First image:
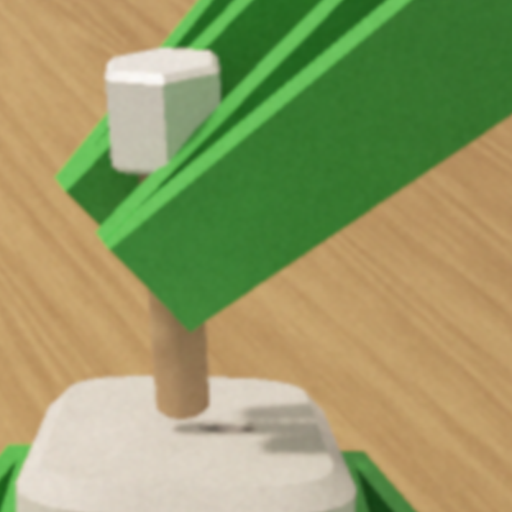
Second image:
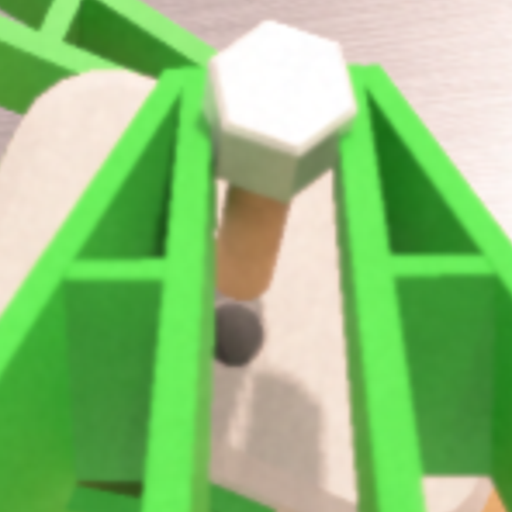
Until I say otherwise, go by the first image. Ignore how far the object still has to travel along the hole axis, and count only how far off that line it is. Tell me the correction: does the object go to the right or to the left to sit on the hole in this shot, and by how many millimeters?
To the right, 3.6 millimeters
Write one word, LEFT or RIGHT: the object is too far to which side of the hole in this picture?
LEFT
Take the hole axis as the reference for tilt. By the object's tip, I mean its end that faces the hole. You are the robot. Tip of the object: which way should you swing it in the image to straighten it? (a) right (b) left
b
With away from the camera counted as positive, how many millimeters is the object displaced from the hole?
-1.4 mm
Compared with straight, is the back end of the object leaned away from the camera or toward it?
Toward the camera
